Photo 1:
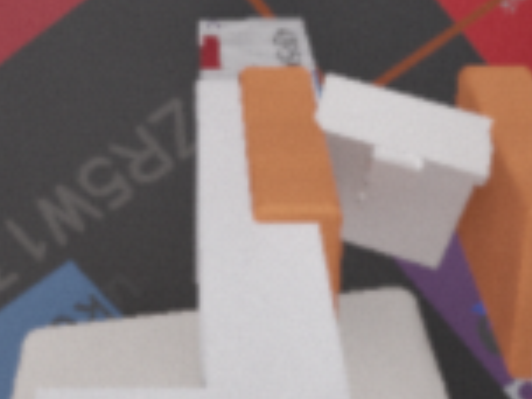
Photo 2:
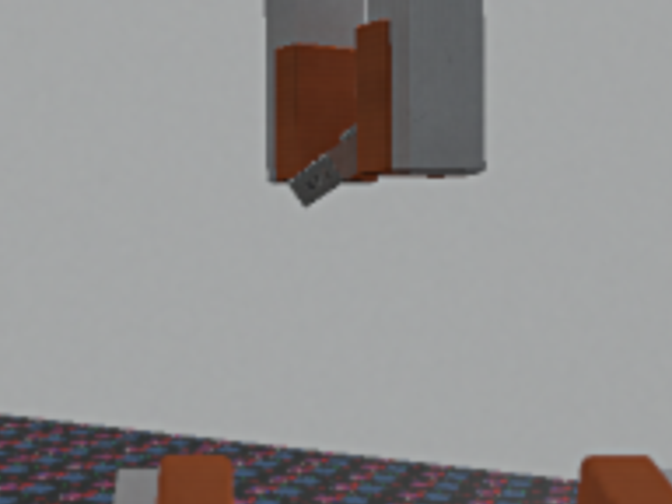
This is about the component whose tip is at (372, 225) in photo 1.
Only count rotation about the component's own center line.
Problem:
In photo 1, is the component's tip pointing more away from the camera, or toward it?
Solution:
Away
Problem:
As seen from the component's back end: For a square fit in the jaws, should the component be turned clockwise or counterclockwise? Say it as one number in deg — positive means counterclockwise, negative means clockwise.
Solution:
17.9
